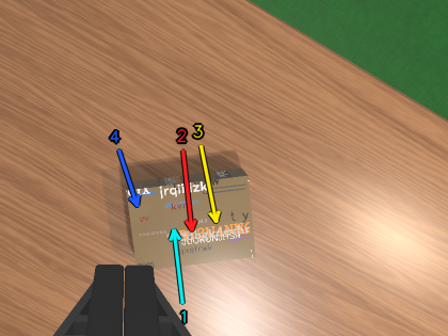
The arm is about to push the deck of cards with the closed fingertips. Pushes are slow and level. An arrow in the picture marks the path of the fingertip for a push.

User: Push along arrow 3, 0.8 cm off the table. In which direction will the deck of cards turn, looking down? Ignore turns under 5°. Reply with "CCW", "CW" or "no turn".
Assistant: CW
